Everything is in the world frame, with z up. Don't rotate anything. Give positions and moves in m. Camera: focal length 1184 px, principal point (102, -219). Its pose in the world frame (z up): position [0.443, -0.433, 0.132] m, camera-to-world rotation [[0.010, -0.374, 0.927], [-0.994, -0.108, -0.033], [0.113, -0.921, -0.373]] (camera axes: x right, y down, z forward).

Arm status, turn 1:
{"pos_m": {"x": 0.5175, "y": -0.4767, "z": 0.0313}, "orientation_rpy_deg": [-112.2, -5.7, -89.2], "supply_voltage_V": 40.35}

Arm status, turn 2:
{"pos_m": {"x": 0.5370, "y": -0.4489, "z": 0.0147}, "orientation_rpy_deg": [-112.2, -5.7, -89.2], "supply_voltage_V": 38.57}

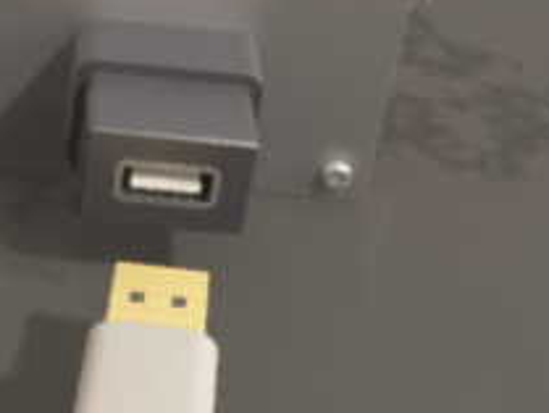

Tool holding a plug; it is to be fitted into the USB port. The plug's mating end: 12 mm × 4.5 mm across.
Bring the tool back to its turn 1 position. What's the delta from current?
{"x": -0.0195, "y": -0.0278, "z": 0.0166}
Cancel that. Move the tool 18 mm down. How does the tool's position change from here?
{"x": 0.0000, "y": 0.0000, "z": -0.0180}
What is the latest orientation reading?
[-112.2, -5.7, -89.2]
